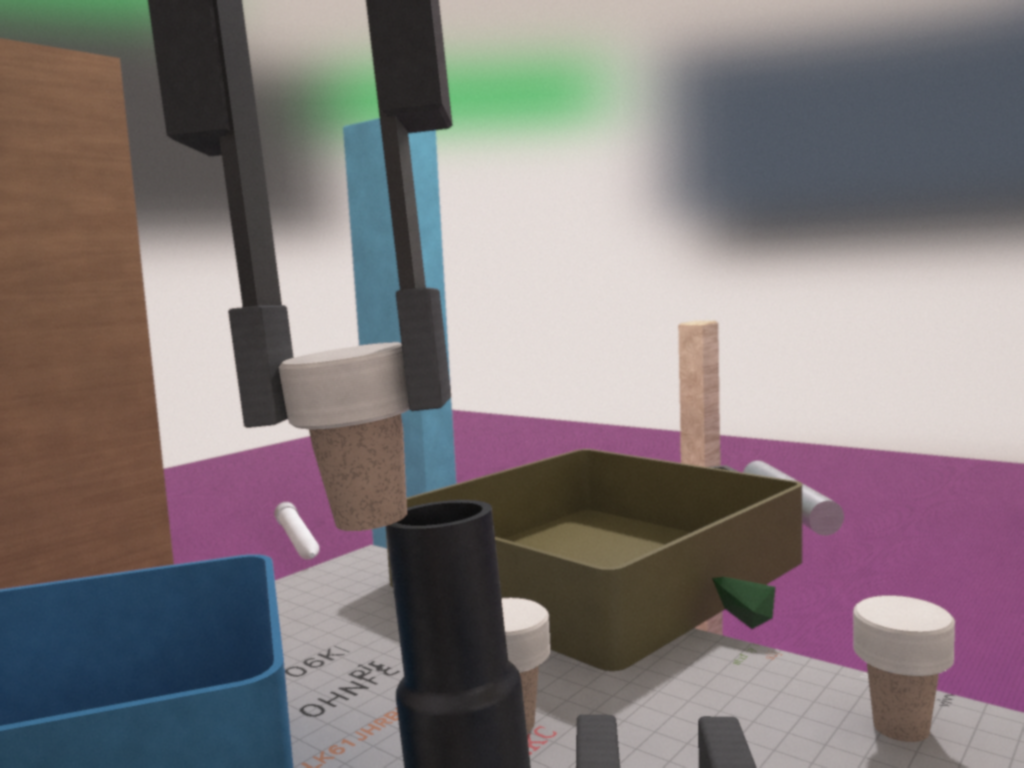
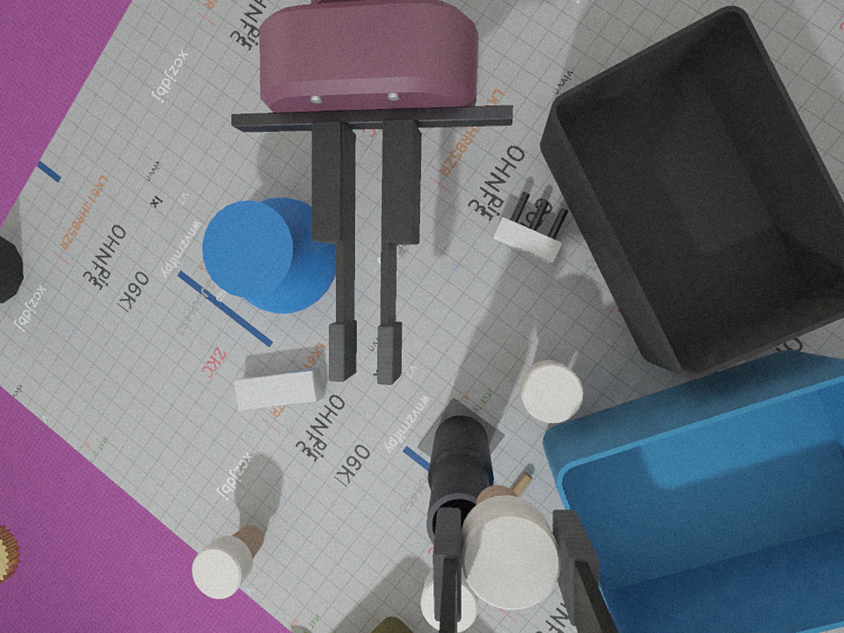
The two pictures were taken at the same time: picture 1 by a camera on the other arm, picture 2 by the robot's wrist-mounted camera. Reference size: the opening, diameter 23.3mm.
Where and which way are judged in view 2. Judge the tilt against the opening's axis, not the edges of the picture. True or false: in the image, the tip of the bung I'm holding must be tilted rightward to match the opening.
True
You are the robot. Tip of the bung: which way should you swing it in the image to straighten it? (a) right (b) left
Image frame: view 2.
a
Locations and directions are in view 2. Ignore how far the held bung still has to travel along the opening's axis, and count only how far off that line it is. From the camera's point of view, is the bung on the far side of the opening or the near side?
The near side
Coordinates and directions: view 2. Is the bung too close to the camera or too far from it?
Too close
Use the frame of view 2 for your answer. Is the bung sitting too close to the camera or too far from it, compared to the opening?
Too close
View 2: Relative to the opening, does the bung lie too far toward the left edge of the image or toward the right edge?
It lies too far toward the right edge.
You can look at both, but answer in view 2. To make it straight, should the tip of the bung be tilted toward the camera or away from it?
The tip should be tilted 4° toward the camera.
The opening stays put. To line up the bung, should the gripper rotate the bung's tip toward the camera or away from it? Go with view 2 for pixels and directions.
Rotate the tip 4° toward the camera.
